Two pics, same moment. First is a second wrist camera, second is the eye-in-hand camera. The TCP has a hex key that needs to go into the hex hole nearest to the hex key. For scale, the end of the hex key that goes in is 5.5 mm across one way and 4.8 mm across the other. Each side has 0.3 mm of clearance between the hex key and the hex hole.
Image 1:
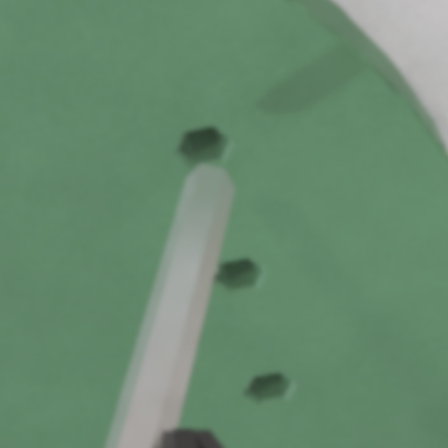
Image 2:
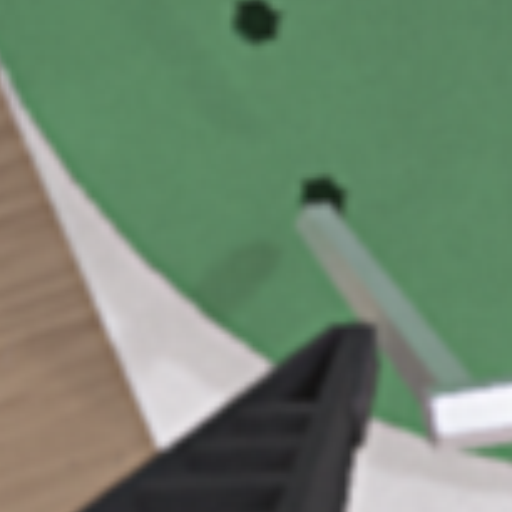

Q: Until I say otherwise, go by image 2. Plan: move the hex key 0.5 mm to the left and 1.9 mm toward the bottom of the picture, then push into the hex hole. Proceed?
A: No. That move goes the wrong way. Tilt the hex key's tail end 19° to the left and 6° toward the top of the picture, pivoting on its leading end. Roll it 16° anticlockwise, as seen from its tail end. Shift the hex key 0.5 mm to the left and 1.9 mm toward the top of the picture. Then push it straight in.
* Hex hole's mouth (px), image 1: (204, 148)
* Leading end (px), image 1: (211, 181)
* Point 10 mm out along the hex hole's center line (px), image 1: (218, 212)
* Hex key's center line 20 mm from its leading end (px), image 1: (177, 303)
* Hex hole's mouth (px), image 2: (321, 199)
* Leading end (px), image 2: (317, 223)
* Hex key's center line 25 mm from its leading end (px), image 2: (364, 285)
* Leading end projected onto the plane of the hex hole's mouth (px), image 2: (326, 214)
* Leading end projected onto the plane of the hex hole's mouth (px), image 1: (201, 136)
